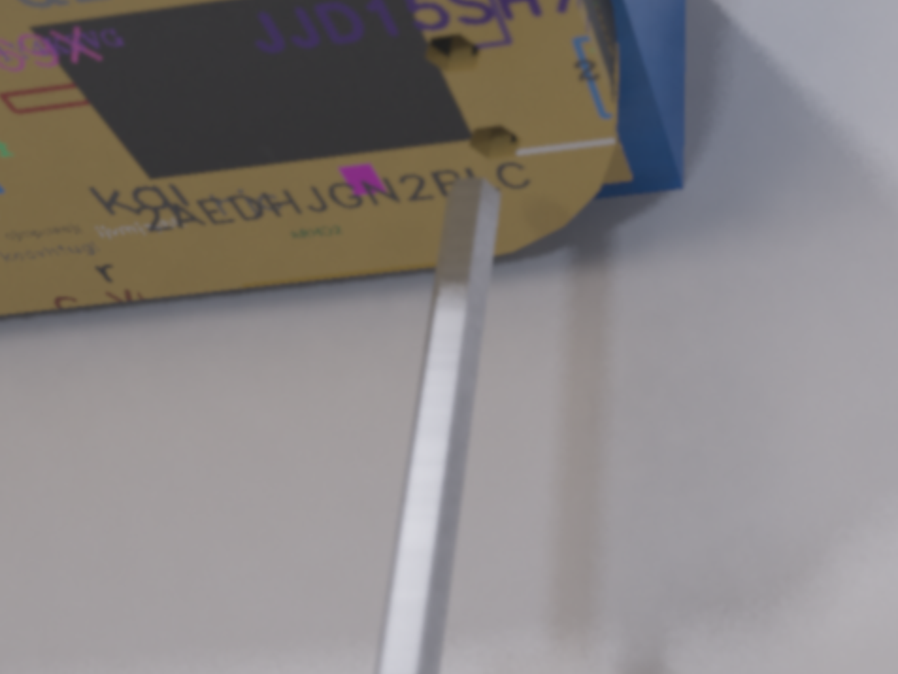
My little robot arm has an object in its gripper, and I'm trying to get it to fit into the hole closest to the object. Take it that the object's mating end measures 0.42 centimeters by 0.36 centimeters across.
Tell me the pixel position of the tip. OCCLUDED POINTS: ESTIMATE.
[474, 191]
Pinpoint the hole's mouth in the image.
[495, 142]
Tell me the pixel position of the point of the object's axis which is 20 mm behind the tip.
[444, 406]
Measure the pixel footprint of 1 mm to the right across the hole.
12.4
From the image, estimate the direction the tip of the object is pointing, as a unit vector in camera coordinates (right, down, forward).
[0.01, -0.82, 0.57]
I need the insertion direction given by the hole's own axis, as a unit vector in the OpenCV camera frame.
[0.00, -0.85, 0.52]
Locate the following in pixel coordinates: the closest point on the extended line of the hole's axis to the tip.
[487, 216]
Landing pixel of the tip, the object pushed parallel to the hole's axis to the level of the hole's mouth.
[482, 116]
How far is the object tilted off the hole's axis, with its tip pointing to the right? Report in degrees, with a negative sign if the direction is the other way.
1
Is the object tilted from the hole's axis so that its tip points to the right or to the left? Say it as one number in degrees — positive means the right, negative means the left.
1
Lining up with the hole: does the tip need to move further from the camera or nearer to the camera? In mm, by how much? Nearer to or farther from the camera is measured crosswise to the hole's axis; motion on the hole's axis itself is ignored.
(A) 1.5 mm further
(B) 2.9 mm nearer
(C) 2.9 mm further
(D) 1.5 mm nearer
C
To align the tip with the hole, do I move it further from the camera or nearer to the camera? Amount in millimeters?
2.9 mm further
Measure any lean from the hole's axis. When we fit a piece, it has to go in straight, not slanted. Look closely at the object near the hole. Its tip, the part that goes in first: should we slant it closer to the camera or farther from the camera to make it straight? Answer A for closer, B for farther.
A
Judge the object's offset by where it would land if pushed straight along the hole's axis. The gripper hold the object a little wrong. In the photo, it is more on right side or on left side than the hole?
Left side
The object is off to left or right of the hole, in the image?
Left
